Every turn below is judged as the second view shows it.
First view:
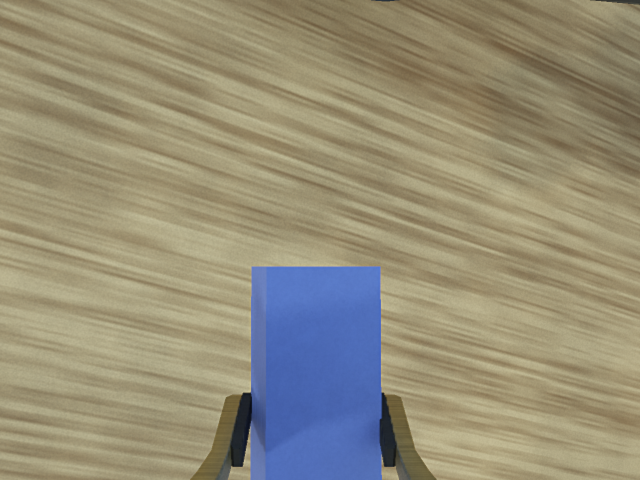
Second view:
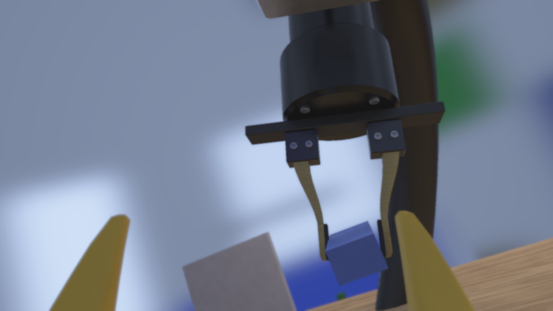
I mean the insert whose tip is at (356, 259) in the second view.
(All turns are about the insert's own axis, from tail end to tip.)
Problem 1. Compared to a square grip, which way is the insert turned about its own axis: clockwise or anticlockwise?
anticlockwise
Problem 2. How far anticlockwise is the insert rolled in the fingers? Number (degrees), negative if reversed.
16
